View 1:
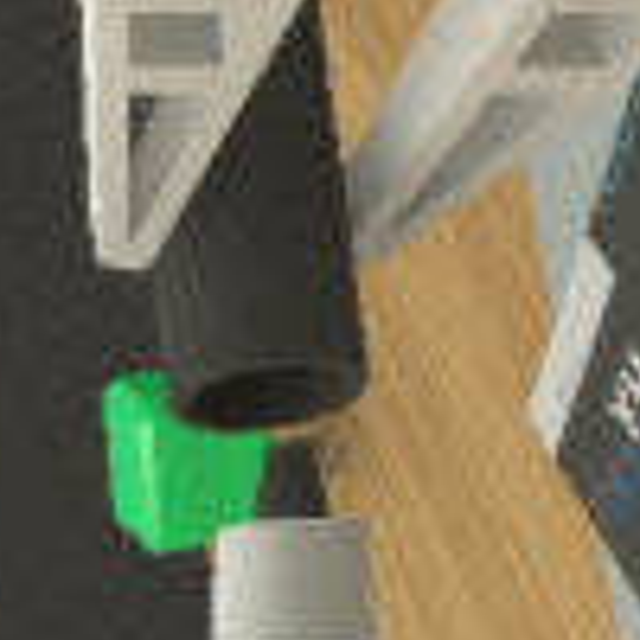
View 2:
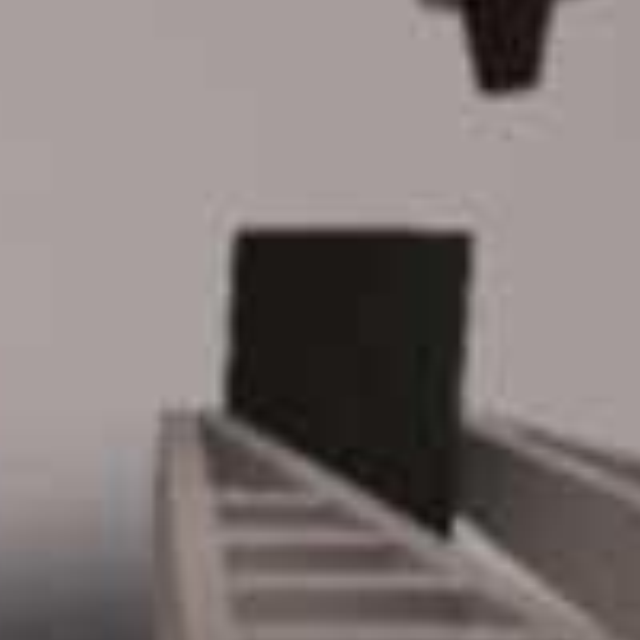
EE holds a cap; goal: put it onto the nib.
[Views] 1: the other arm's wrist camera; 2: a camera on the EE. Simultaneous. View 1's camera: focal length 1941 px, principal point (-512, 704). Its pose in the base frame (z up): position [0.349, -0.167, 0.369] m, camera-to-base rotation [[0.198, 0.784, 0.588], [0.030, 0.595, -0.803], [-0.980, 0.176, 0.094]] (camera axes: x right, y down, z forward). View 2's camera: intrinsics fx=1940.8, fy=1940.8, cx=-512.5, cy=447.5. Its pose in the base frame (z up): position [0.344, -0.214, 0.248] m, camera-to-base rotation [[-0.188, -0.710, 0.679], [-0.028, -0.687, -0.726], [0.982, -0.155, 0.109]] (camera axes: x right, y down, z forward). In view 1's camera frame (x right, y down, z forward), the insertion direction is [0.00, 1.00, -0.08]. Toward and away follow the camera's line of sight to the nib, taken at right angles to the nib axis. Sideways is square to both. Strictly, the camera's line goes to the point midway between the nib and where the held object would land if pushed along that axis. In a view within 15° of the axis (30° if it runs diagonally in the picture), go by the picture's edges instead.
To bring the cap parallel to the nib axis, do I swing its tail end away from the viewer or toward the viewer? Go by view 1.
Toward
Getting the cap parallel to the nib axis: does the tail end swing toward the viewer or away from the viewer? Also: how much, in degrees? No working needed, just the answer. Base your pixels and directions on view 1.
10° toward
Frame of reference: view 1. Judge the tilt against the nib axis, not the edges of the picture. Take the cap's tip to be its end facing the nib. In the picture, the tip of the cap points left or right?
right
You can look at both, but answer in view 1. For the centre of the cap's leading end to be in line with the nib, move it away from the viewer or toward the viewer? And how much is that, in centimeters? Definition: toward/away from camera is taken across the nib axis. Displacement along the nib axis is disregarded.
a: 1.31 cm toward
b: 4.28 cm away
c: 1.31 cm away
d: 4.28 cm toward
a
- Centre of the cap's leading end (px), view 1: (267, 398)
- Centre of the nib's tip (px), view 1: (288, 447)
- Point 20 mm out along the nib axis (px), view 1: (279, 168)
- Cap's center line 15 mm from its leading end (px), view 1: (246, 222)
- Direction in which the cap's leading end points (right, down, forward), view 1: [0.01, 0.97, -0.26]
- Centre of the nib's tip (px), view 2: (507, 88)
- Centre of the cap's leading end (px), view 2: (351, 230)
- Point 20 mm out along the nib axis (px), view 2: (512, 425)
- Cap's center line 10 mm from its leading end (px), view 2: (341, 381)
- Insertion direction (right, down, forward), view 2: [0.01, -1.00, 0.04]
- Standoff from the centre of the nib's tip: 0.65 cm
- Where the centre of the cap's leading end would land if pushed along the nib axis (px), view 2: (350, 132)
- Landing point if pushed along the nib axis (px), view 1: (269, 482)
